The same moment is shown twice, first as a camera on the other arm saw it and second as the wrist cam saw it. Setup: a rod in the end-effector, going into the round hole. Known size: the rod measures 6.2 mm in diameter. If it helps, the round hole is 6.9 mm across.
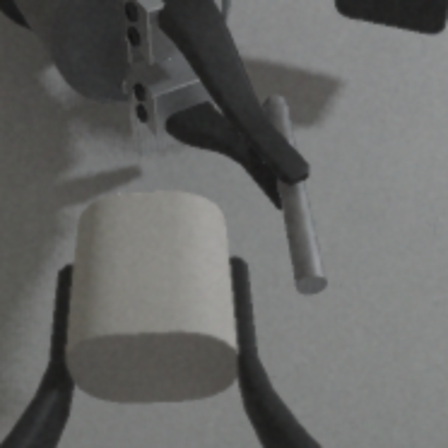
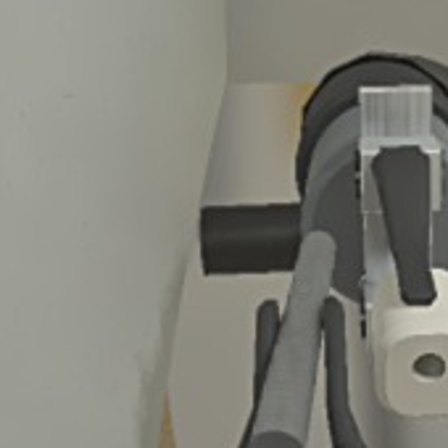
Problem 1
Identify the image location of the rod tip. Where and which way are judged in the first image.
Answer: (311, 285)

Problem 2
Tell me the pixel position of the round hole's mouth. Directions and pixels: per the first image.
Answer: (164, 228)

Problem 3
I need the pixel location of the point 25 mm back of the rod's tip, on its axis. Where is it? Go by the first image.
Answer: (293, 195)

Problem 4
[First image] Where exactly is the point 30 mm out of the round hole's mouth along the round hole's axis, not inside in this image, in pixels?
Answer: (163, 112)

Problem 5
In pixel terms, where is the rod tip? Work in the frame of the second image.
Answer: (318, 247)

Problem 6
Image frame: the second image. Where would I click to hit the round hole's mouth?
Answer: (428, 367)

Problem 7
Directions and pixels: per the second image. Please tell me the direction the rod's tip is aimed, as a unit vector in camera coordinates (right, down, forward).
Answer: [0.01, -0.40, 0.91]

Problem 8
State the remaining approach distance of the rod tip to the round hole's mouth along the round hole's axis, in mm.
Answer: 0.9 mm

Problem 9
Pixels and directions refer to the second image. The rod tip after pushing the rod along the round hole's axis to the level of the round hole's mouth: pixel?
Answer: (318, 245)

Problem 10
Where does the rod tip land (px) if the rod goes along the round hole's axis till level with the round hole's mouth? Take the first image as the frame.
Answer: (312, 289)

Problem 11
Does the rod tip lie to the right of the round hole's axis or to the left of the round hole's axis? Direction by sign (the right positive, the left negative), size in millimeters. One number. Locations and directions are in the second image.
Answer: -19.2

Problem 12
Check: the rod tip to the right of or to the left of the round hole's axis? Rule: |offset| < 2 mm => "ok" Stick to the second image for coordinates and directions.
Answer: left

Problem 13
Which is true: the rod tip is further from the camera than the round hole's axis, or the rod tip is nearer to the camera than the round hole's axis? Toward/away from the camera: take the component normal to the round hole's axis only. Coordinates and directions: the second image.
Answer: nearer

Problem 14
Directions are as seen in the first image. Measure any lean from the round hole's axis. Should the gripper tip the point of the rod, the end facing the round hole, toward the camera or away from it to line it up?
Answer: Away from it

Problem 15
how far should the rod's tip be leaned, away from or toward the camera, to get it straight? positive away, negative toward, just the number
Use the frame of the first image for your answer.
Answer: +2°

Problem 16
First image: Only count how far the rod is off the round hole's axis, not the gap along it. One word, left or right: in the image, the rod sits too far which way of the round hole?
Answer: right

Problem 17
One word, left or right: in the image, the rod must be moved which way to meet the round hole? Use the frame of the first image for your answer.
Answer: left
